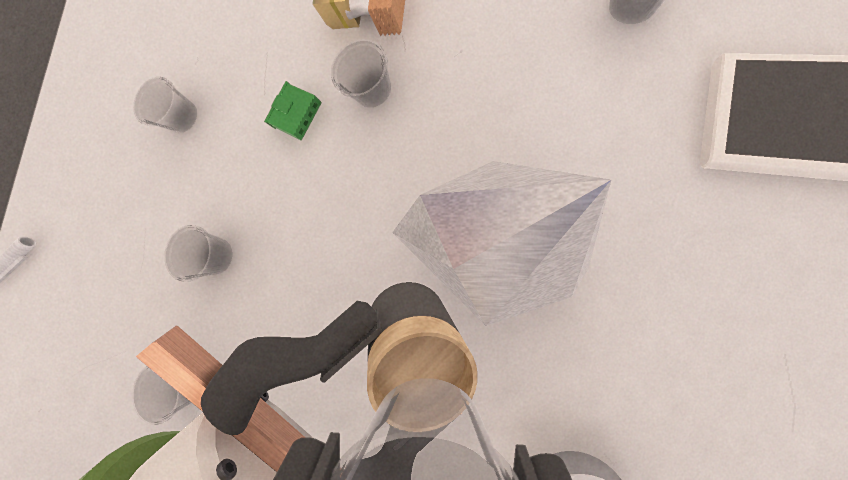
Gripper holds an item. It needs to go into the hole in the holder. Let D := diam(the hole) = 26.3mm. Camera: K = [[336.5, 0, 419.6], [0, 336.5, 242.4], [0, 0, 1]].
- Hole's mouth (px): (423, 383)
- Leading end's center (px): (428, 426)
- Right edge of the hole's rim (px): (472, 369)
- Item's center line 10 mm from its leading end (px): (426, 463)
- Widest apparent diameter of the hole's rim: 102 px
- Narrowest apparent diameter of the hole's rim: 90 px
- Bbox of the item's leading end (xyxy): [376, 378, 480, 471]
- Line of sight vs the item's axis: 39 deg
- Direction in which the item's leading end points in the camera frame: [0.06, -0.18, 0.98]
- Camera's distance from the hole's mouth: 9.4 cm
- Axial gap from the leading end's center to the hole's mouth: 13.5 mm
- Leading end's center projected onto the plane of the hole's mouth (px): (419, 389)
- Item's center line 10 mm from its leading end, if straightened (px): (436, 463)

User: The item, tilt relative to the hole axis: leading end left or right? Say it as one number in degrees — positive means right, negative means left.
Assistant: 11

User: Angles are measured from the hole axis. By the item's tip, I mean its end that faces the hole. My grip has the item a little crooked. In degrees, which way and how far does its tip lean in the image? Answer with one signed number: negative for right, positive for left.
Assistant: -11°

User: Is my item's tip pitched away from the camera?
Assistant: Yes.

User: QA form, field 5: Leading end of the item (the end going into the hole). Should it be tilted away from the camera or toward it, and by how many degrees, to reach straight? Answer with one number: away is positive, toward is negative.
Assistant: -3°

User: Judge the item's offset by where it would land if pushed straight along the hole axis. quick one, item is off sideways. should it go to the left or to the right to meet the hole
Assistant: to the right

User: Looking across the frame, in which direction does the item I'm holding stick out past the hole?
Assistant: To the left.

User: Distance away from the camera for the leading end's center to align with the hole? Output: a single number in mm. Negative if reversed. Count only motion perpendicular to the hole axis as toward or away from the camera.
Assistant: -1.3

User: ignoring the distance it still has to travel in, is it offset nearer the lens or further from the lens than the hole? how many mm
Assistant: further from the lens, 1.3 mm
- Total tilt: 11 deg
